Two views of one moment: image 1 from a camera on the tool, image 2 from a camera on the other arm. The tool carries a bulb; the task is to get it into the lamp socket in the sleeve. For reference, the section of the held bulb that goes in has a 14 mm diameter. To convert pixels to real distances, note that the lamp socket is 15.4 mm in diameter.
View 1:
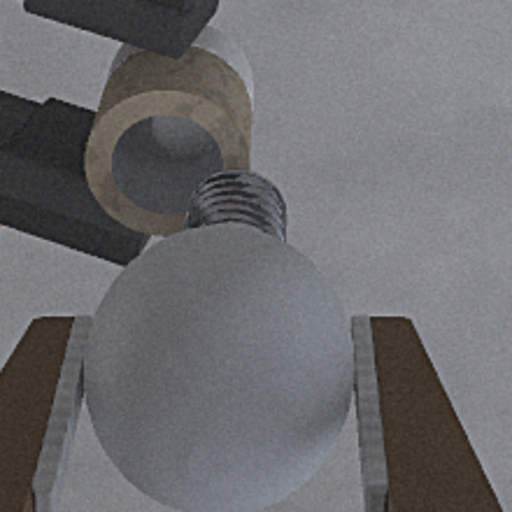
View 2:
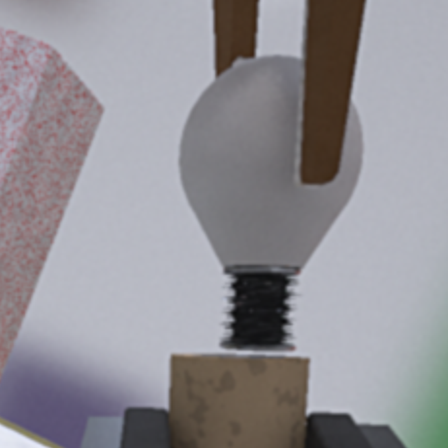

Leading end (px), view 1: x=237, y=210
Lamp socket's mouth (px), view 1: x=167, y=165
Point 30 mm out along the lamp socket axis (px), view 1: x=144, y=300
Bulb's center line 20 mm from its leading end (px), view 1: x=227, y=300
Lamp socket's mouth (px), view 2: x=239, y=356
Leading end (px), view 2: x=256, y=349
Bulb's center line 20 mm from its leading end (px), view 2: x=264, y=231
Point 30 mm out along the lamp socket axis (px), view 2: x=248, y=162
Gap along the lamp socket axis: 0.9 mm
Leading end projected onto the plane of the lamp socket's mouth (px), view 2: x=256, y=354
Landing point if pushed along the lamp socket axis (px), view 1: x=237, y=206

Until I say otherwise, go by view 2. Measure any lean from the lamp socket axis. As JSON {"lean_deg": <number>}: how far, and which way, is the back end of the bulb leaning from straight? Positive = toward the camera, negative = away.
{"lean_deg": 1.5}

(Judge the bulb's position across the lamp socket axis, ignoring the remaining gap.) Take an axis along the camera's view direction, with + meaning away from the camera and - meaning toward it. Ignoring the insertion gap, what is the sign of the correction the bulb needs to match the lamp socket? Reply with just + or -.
-

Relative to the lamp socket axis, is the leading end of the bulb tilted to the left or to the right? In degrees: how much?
0.7° left

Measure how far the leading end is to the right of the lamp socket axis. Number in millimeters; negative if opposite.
+2.9

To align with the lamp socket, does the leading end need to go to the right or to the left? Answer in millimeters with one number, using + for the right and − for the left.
-2.9

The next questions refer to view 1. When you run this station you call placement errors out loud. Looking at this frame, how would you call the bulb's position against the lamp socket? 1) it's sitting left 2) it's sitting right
2

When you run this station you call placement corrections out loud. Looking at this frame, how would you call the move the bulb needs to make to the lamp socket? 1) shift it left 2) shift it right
1

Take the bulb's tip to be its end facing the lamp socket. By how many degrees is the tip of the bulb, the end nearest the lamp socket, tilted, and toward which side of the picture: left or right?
1.6° to the right

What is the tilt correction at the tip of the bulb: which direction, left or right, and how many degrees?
Left, 1.6°
